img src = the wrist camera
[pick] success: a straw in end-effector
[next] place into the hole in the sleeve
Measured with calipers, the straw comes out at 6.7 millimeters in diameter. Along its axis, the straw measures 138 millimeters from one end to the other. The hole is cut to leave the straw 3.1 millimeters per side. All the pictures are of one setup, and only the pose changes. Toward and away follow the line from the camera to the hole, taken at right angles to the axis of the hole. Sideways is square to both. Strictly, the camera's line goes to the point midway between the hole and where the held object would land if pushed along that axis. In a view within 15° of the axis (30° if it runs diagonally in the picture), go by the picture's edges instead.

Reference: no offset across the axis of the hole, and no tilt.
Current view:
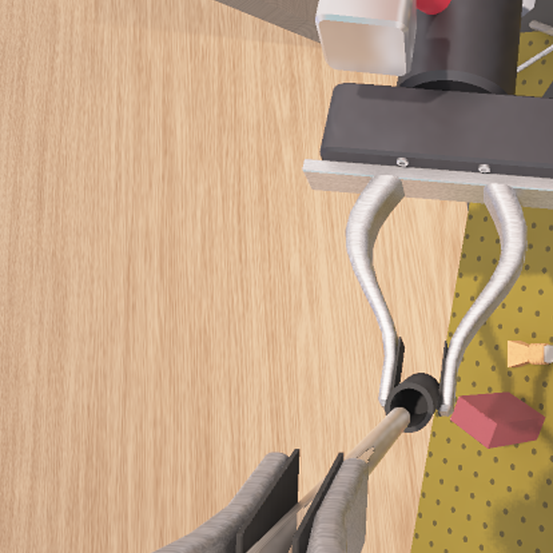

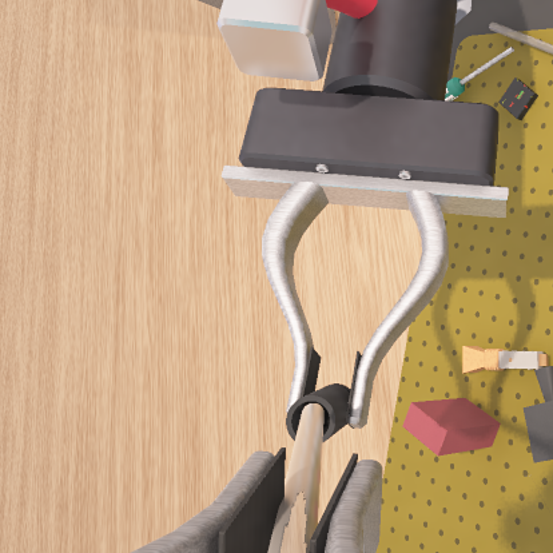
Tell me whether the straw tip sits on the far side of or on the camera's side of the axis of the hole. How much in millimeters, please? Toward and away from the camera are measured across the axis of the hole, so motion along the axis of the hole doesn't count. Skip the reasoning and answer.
Camera's side, 7.7 mm
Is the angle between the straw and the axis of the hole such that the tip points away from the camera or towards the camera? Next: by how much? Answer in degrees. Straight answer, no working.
Away, 11°
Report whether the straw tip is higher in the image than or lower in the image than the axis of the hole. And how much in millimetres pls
Higher, 1.4 mm
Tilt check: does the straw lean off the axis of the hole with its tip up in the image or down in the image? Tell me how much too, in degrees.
Up, 7°
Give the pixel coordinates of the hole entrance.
(310, 421)
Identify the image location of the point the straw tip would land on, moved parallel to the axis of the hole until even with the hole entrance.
(328, 404)

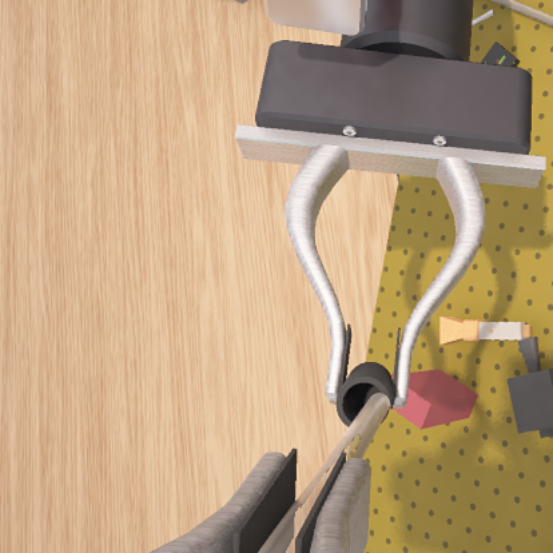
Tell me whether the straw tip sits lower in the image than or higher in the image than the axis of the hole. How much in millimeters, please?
0.0 mm
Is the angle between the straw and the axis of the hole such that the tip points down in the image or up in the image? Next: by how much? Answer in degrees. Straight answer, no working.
0°
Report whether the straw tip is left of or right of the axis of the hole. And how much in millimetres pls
Right, 4.8 mm
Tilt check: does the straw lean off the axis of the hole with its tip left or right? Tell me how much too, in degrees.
Right, 4°
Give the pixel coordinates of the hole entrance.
(363, 403)
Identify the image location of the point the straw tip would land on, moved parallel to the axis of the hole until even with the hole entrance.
(379, 403)

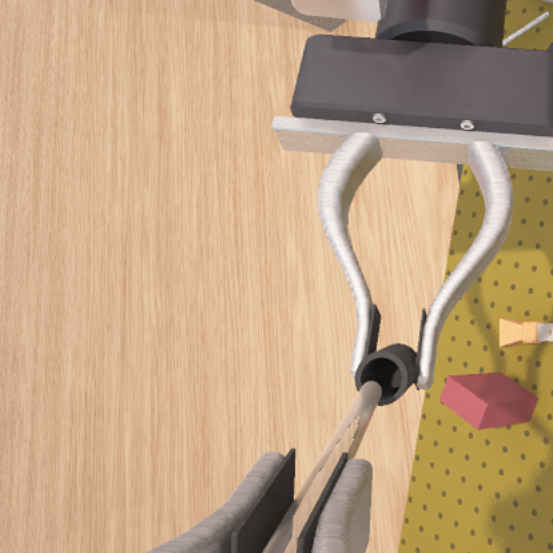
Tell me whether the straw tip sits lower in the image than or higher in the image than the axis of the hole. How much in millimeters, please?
Lower, 3.9 mm
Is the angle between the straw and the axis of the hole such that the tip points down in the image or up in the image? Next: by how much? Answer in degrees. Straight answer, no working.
Up, 4°
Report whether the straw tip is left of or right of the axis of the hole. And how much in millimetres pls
Left, 2.8 mm
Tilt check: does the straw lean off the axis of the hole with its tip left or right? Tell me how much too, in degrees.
Left, 5°
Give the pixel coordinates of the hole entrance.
(381, 378)
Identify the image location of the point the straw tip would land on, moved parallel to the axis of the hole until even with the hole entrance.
(372, 391)

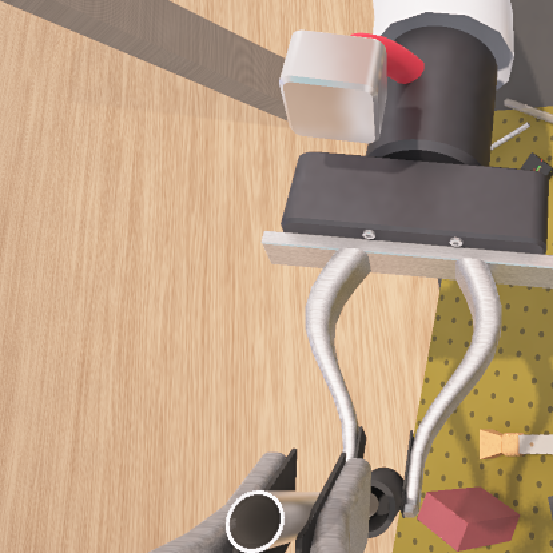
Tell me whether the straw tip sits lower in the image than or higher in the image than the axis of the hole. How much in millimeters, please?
Higher, 1.6 mm
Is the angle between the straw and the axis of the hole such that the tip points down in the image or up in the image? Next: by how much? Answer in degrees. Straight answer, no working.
Down, 7°
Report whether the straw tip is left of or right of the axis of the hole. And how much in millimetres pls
Right, 0.1 mm
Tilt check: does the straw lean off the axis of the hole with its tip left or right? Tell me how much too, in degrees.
Left, 2°
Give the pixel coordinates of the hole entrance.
(368, 508)
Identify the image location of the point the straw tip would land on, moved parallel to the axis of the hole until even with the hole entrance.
(368, 503)

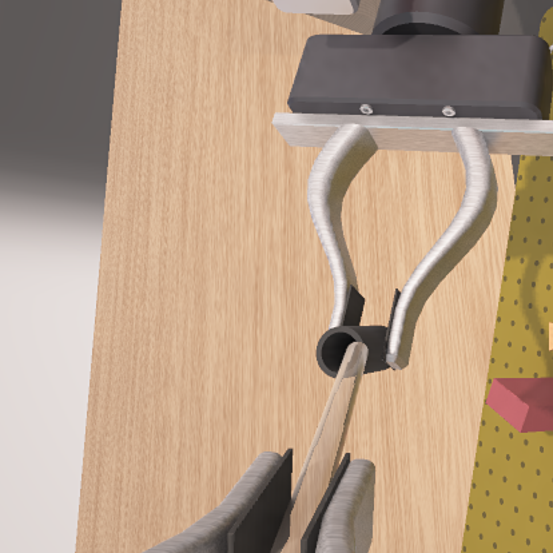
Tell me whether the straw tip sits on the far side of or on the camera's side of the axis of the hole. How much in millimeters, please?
Camera's side, 8.4 mm
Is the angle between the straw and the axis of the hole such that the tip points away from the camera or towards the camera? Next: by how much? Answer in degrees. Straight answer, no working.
Away, 16°
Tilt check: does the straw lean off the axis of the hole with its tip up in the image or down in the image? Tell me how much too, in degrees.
Up, 15°
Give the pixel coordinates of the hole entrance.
(340, 352)
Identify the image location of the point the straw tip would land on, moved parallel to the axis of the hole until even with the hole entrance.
(364, 351)

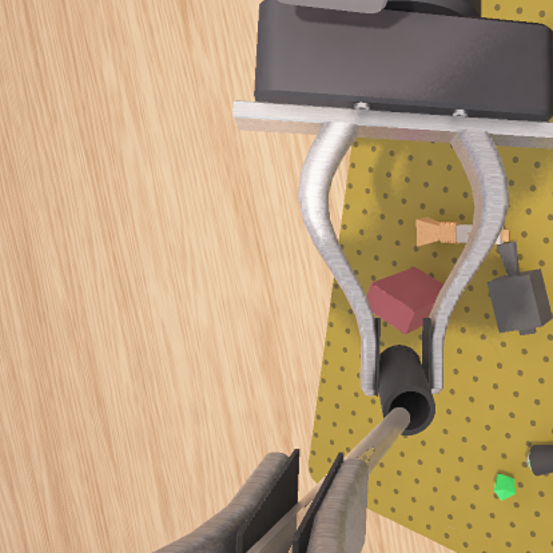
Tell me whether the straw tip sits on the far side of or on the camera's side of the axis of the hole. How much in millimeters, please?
Far side, 0.3 mm
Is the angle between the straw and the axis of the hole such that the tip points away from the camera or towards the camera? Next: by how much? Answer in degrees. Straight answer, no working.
Away, 20°
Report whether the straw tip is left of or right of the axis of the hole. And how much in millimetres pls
Left, 3.5 mm
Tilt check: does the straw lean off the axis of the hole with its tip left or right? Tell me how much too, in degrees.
Right, 9°
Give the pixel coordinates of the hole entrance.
(409, 410)
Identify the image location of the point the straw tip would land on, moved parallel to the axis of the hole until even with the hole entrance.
(398, 414)
